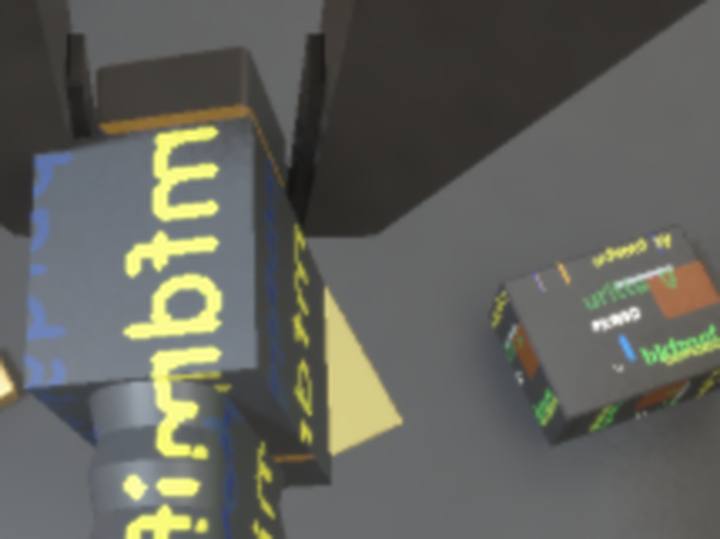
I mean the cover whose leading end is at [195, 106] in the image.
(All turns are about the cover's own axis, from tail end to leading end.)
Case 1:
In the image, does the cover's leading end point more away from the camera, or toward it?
Away
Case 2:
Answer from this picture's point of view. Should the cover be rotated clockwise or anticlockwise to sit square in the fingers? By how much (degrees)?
Clockwise, 15 deg
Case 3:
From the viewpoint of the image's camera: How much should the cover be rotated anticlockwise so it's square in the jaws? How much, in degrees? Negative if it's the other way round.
-15
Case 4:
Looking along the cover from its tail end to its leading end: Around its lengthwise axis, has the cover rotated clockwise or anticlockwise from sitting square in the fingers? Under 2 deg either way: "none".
Anticlockwise
